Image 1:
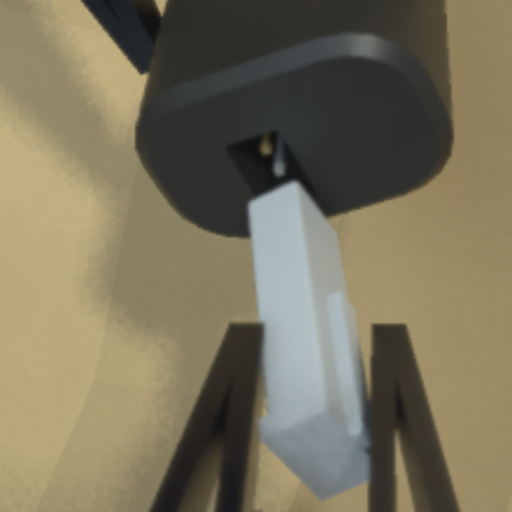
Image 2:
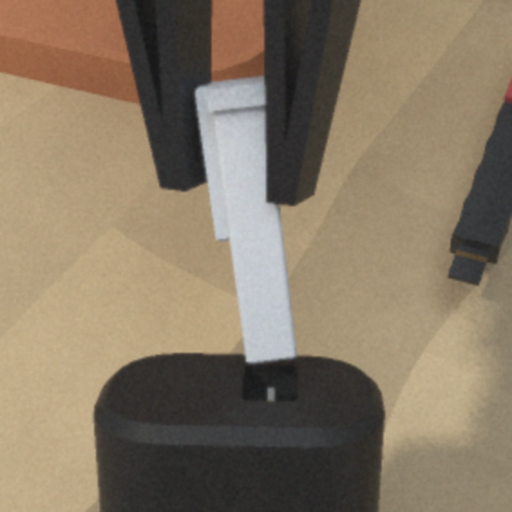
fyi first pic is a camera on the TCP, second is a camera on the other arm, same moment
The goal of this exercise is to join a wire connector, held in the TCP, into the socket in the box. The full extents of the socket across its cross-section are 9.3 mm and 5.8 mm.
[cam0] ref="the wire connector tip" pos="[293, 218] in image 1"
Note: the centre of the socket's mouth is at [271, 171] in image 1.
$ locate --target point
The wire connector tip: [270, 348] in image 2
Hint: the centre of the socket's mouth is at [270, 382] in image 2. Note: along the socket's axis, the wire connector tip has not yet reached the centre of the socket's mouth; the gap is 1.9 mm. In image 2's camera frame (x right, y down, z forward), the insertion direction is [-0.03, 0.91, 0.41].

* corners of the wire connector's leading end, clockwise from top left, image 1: [246, 202], [295, 178], [338, 234], [290, 256]
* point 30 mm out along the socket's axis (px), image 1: [244, 422]
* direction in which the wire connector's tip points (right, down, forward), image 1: [-0.17, -0.62, 0.77]
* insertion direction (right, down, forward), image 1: [-0.02, -0.63, 0.78]
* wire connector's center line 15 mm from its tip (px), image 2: [253, 214]
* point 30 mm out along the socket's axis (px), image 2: [274, 92]
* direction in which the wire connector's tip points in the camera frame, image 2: [0.11, 0.93, 0.36]
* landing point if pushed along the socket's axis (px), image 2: [270, 364]
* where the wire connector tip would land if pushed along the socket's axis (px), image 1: [294, 205]
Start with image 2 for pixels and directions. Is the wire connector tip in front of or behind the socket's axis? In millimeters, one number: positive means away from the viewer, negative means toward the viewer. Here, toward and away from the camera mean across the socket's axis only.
5
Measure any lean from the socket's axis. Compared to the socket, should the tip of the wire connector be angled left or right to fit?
Left.
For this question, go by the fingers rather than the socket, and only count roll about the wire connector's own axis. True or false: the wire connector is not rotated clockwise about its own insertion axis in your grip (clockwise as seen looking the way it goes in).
True
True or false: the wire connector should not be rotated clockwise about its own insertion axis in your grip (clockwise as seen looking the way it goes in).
False
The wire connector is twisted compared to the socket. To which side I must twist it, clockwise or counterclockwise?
Clockwise
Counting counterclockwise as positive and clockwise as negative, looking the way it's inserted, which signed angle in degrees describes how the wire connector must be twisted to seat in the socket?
-4°
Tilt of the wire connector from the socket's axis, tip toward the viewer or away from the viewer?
toward
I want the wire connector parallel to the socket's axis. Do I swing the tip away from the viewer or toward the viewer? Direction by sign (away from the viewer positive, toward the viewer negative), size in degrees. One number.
3
